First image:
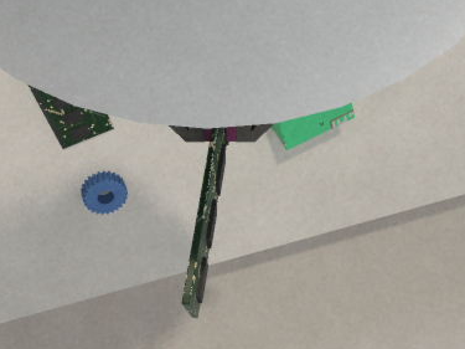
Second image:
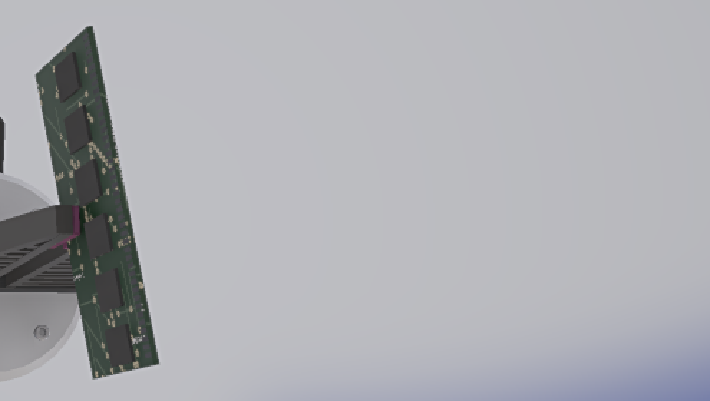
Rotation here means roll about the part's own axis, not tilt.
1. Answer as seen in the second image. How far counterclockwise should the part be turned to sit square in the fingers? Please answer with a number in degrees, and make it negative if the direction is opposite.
-9

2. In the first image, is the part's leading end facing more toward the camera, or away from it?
Away
